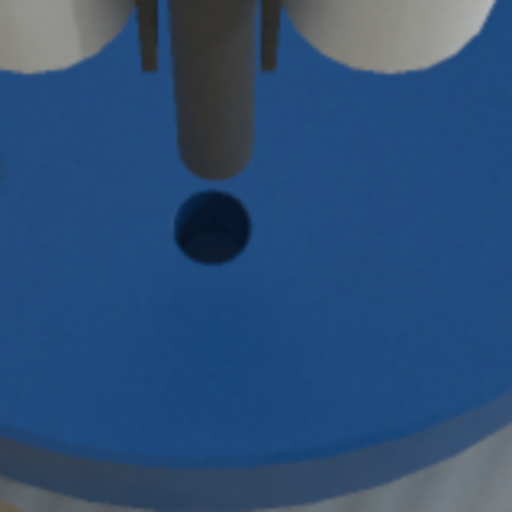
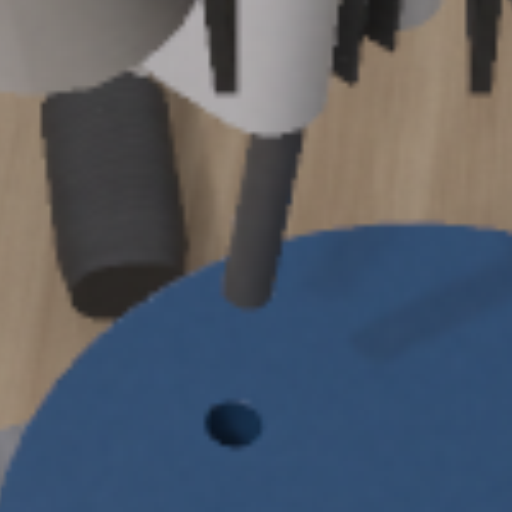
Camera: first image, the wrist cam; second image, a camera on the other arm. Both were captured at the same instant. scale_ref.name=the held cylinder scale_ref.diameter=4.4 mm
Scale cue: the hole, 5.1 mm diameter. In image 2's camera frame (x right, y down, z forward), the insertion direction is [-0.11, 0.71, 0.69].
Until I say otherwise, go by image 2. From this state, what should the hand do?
Move the held cylinder 0.6 mm to the right. Then push it straight in.
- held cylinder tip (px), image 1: [215, 145]
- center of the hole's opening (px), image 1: [211, 226]
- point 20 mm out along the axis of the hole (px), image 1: [210, 131]
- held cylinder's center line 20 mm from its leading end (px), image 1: [212, 7]
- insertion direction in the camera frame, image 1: [0.00, 0.39, 0.92]
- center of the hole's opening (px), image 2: [234, 423]
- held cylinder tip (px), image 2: [247, 289]
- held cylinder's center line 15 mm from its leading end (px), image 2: [268, 176]
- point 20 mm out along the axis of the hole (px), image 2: [255, 280]
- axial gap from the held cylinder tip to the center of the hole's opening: 18.8 mm
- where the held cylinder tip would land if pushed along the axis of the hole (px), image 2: [228, 422]
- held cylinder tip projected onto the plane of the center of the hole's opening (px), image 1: [216, 233]
